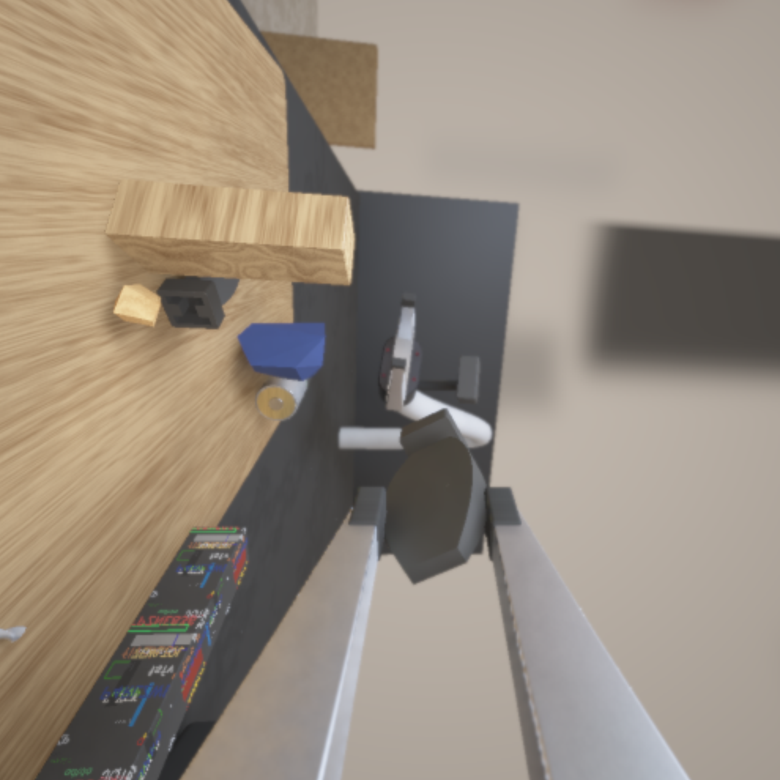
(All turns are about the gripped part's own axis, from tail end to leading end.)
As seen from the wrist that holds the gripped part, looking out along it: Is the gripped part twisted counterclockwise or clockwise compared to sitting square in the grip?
counterclockwise

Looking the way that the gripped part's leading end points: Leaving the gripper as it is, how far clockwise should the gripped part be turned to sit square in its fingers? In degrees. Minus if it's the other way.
27

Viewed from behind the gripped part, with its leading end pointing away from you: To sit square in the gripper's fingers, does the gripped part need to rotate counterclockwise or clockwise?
clockwise

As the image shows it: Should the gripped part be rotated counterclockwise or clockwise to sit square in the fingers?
clockwise
